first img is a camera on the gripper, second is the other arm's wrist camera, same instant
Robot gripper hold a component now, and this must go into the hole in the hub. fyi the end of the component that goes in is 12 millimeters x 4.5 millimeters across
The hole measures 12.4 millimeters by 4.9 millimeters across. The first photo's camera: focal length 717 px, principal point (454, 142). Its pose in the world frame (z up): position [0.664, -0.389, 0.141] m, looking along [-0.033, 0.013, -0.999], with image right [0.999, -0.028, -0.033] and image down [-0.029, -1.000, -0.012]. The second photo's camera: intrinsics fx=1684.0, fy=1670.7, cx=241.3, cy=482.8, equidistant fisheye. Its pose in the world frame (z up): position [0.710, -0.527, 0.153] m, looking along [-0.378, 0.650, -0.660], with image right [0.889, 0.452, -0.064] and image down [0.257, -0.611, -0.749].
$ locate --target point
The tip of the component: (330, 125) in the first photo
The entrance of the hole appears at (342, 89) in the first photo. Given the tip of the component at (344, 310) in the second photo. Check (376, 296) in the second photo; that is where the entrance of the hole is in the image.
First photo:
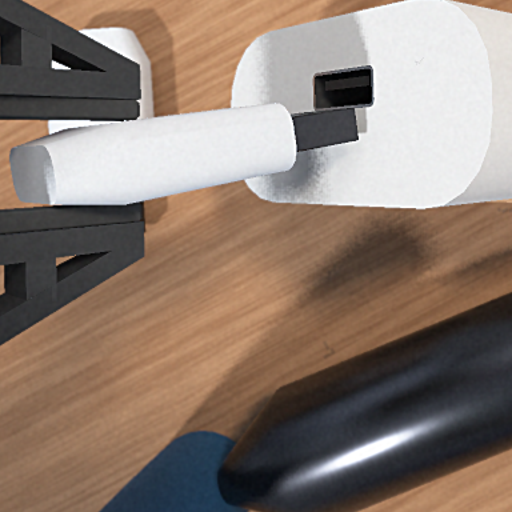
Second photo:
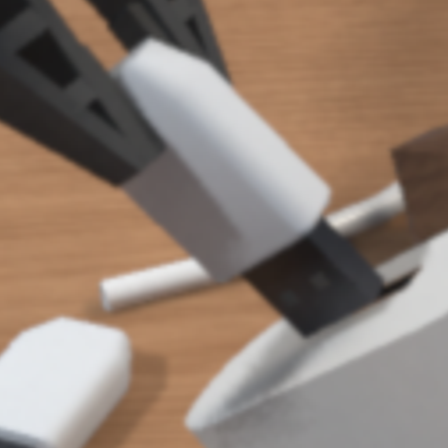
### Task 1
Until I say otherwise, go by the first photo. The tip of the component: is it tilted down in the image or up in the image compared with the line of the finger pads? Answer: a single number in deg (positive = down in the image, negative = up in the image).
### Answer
-8
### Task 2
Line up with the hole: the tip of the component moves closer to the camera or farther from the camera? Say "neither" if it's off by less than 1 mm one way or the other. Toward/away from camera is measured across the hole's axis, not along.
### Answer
neither
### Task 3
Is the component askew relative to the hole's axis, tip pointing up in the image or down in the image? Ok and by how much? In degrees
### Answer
Up, 8°
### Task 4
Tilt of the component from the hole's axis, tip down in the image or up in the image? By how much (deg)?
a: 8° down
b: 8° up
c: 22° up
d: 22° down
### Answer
b
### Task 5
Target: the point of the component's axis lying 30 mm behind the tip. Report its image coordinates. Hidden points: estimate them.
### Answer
(115, 161)
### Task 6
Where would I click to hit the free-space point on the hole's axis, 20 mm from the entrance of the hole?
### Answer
(214, 81)
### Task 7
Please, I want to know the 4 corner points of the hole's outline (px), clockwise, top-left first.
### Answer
(314, 76), (371, 68), (372, 103), (315, 109)
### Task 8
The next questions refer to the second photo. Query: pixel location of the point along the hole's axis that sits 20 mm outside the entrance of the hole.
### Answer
(271, 163)
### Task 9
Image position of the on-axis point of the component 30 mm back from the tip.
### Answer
(162, 127)
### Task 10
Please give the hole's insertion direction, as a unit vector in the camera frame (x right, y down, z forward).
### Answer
[0.61, 0.74, 0.27]
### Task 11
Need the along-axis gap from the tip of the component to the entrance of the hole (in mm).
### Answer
1.7 mm
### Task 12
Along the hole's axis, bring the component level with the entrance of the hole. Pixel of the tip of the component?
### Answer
(353, 322)
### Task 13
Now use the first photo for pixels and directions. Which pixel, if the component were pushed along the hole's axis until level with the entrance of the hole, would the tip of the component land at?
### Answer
(339, 125)
